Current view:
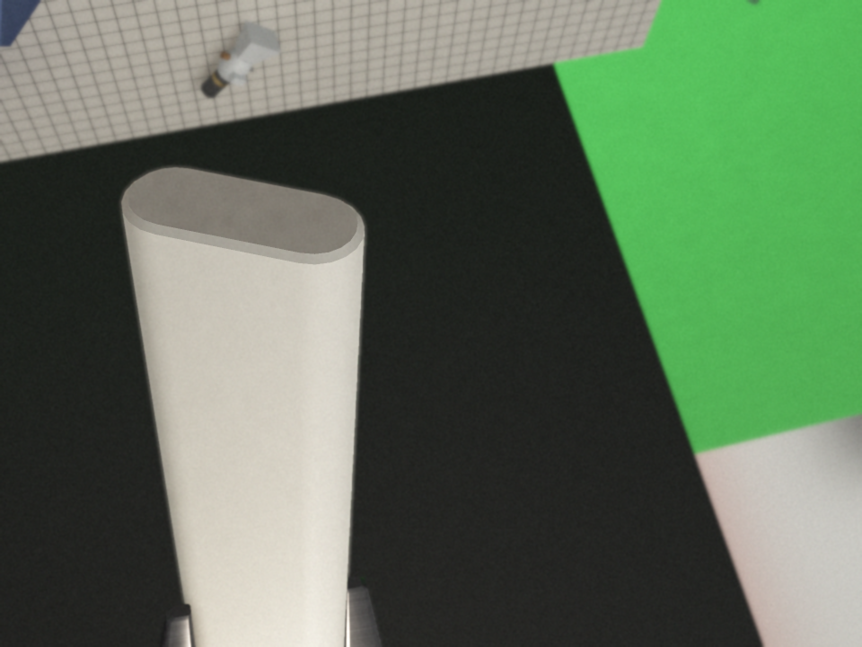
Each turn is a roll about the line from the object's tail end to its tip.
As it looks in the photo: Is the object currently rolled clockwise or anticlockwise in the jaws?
Clockwise
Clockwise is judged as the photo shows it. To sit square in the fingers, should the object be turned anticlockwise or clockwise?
Anticlockwise
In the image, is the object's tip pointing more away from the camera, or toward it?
Toward
